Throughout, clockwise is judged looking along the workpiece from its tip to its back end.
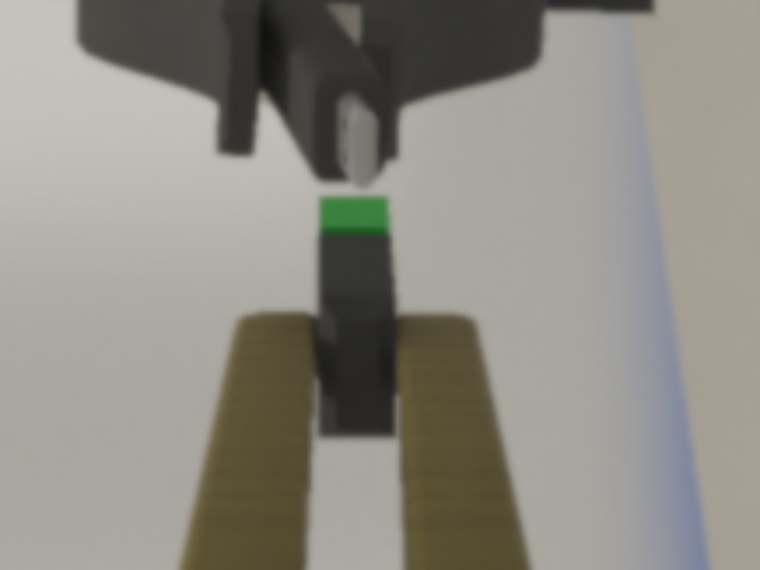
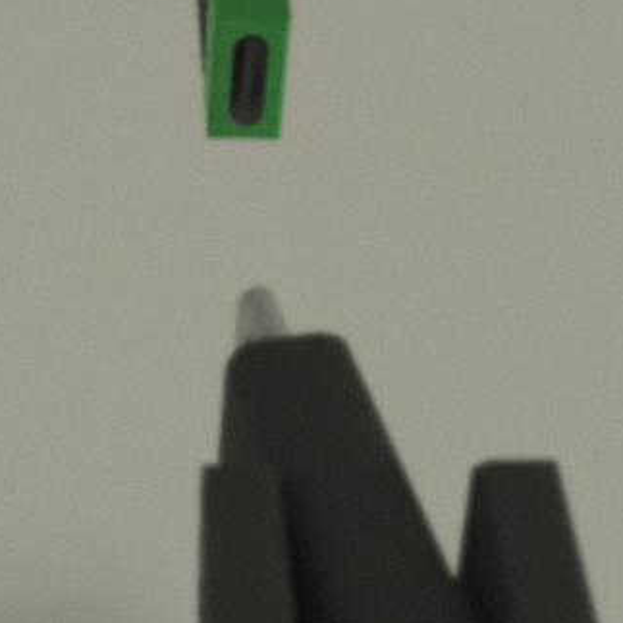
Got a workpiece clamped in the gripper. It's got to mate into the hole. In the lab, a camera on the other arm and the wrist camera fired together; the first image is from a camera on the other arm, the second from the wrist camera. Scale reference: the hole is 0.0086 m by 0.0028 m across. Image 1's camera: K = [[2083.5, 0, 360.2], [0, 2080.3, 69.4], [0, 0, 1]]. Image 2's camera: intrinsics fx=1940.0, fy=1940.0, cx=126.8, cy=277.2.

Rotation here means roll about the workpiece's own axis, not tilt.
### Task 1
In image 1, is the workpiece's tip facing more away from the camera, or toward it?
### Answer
toward

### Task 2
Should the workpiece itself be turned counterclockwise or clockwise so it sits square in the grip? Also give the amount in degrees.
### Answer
2° clockwise

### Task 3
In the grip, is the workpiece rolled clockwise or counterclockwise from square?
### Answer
counterclockwise
